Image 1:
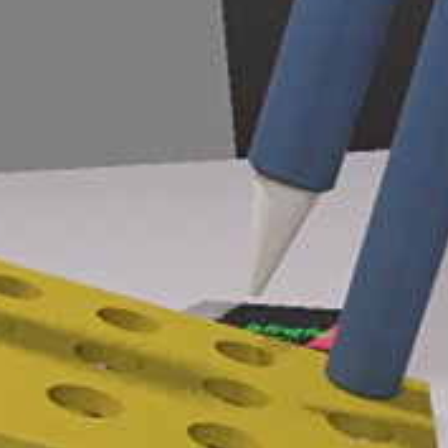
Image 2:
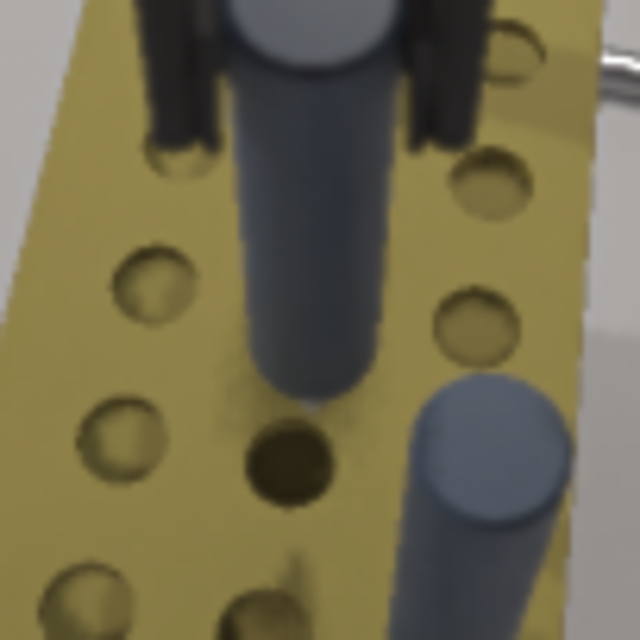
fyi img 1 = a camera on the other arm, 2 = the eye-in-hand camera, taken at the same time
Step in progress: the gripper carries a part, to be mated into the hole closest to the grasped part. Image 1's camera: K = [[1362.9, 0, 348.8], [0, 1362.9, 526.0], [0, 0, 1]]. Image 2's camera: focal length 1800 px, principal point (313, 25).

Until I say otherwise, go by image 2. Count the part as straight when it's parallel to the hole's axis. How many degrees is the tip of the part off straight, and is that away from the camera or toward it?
2°, away from the camera

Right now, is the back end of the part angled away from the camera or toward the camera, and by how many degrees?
Toward the camera, 2 degrees

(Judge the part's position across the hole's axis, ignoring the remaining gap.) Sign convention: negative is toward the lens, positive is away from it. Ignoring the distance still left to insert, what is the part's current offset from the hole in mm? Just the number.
1.2

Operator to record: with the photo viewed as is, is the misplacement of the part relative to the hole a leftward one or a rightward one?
Rightward

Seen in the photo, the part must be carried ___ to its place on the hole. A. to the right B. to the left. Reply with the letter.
B
